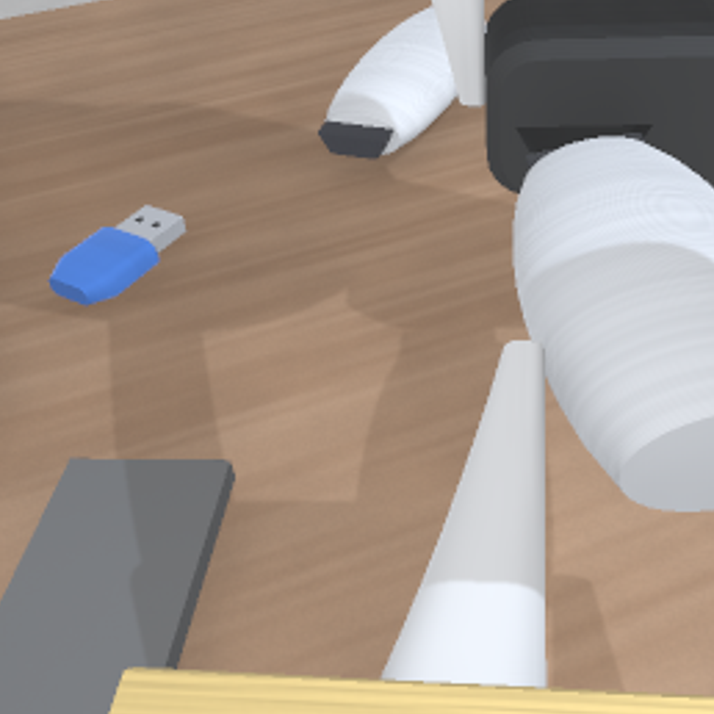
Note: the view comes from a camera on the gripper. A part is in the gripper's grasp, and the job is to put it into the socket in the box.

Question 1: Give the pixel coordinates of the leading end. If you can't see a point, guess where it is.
(584, 158)
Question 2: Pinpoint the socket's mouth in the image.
(583, 147)
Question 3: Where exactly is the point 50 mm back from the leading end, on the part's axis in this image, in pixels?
(658, 312)
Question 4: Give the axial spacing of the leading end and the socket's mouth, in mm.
2.5 mm
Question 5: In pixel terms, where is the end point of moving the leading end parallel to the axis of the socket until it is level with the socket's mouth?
(582, 151)
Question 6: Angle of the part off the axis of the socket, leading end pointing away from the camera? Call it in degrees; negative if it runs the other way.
6
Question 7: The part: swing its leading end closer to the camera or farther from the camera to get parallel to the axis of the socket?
Closer
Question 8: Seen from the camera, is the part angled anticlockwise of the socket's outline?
Yes
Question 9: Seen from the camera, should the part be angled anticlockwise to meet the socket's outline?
No
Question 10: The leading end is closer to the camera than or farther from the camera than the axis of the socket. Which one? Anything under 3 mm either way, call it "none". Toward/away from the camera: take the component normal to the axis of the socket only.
none
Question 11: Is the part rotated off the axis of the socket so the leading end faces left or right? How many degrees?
Left, 6°
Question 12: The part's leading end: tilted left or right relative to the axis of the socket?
Left
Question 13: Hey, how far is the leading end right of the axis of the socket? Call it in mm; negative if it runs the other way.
-0.1
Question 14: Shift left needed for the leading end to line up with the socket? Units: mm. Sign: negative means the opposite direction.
-0.1
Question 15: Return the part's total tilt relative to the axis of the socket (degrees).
9°
